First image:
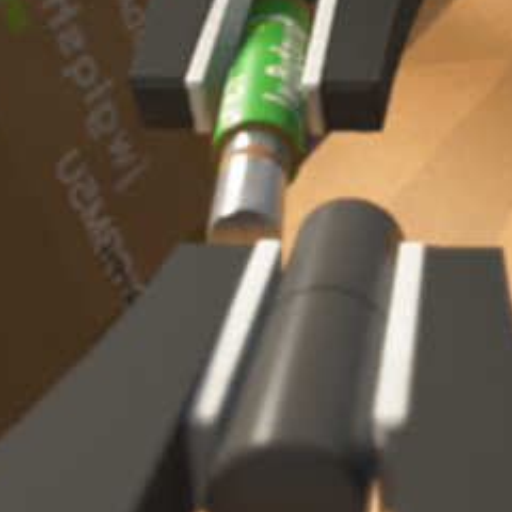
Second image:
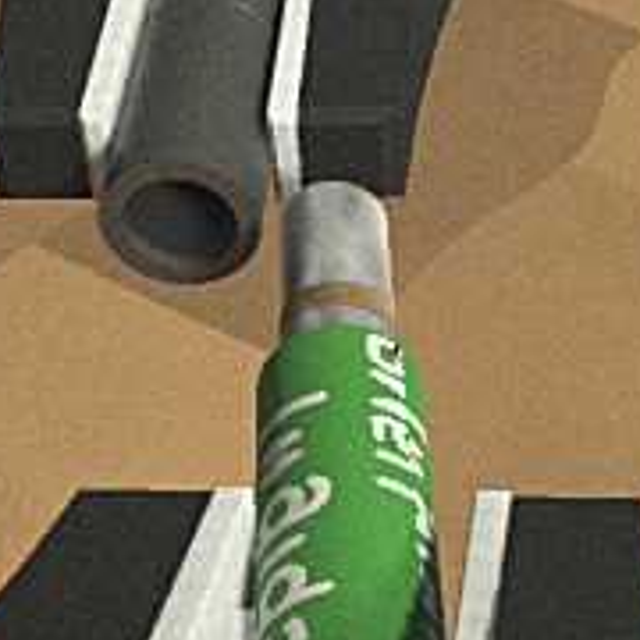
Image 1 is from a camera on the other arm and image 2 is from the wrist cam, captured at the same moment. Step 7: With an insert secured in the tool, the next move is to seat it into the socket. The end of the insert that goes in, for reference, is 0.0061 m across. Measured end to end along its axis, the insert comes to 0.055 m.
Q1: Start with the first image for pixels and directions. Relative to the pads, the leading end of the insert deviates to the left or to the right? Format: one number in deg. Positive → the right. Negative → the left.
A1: 8

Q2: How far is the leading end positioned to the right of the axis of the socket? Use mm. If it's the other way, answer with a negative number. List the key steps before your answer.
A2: Leading end at (244, 240), socket at (350, 249)
Gap along the axis ≈ 0.6 mm
Pushed straight in, it lands at (243, 243)
Its miss has a component of 103.6 px to the left
Scale that way ≈ 12.22 px/mm
Offset = 103.6 / 12.22 = 8.5 mm
Answer: -8.5

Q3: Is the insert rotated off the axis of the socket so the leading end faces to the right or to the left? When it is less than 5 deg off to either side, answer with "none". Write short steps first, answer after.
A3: Leading end at (244, 240)
50 mm back along its center line: (274, 32)
If it were straight, that would be at (320, 70)
The difference has a component of 55.3 px to the left
At about 8.39 px/mm, that's 55.3 / 8.39 = 6.6 mm
Its tail end leans asin(6.6 / 50) = 8° that way, so its leading end points to the right
Answer: right

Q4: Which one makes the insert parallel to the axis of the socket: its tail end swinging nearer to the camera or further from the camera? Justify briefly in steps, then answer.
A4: Leading end at (244, 240)
50 mm back along its center line: (274, 32)
If it were straight, that would be at (320, 70)
The difference has a component of 22.5 px nearer to the camera
At about 7.93 px/mm, that's 22.5 / 7.93 = 2.8 mm
Its tail end leans asin(2.8 / 50) = 3° that way, so its leading end points further from the camera
Answer: further

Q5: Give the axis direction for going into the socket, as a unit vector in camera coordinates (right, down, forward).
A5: [-0.01, 0.33, -0.95]

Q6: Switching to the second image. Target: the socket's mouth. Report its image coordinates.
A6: (179, 224)

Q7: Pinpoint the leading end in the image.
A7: (332, 223)

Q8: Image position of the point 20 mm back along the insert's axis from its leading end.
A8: (342, 450)

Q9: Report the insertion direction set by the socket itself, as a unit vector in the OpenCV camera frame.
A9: [-0.03, -0.65, 0.76]

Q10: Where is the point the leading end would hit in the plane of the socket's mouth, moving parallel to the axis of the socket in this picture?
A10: (333, 217)
